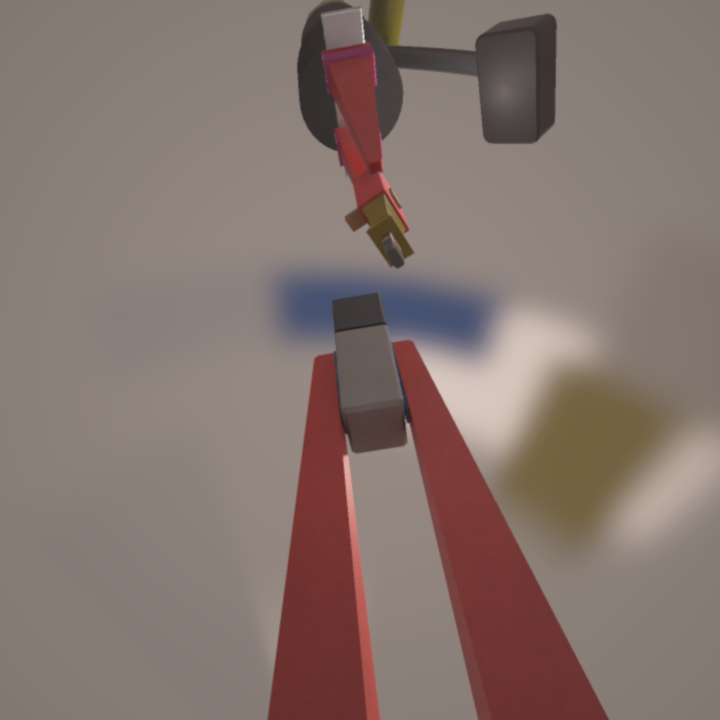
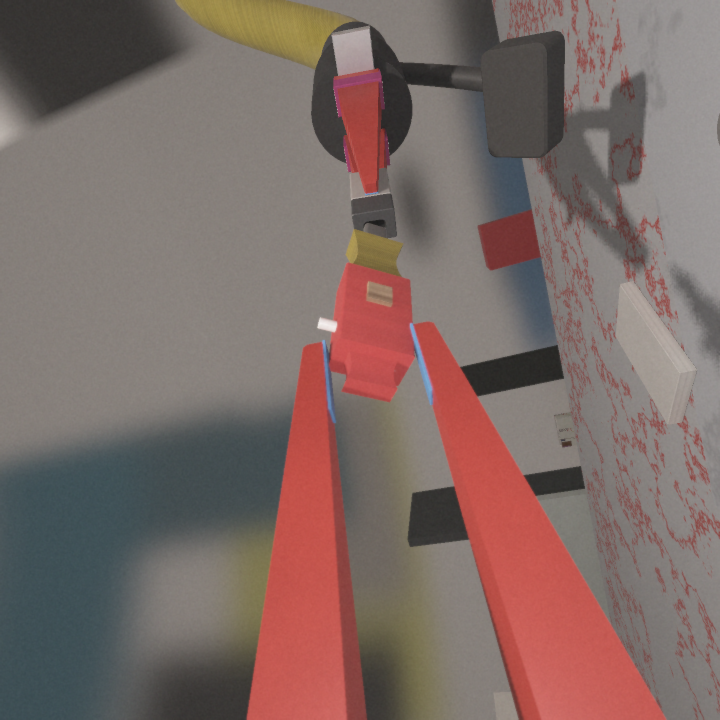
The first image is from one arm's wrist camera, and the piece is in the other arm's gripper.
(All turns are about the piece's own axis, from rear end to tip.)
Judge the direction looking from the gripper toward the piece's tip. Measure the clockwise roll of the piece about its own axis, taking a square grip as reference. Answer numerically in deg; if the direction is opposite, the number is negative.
+25

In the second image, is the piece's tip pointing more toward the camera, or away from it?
Away

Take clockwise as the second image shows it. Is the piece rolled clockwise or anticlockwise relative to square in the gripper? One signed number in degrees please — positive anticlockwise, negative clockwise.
-25

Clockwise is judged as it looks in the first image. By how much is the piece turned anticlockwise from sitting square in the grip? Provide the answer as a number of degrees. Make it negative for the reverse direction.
+25

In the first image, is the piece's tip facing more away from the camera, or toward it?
Toward

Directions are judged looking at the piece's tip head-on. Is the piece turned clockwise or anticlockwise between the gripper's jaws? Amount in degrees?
Anticlockwise, 25 degrees
